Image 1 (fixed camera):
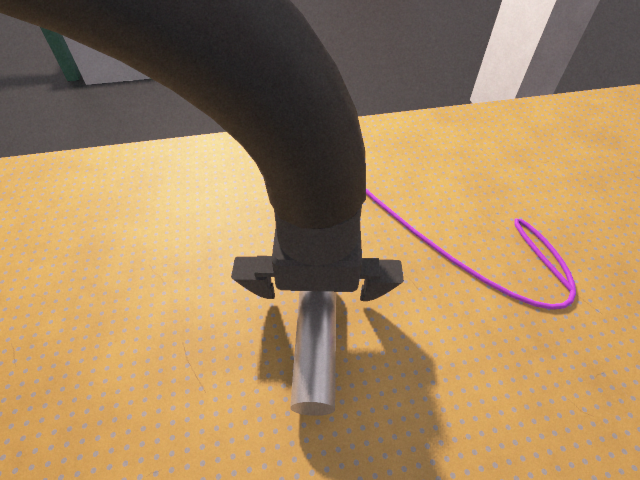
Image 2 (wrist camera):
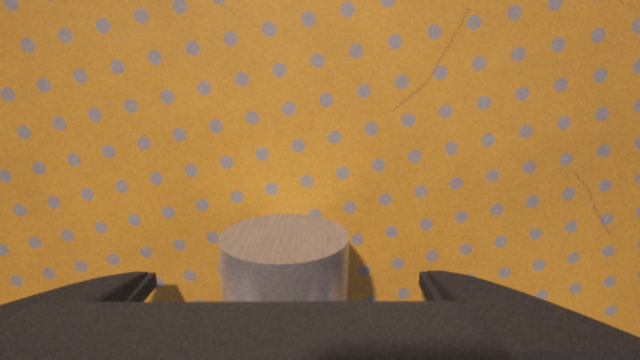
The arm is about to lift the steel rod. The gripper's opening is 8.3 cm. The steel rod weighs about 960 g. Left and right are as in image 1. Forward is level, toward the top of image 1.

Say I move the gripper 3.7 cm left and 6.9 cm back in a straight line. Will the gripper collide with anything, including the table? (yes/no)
yes
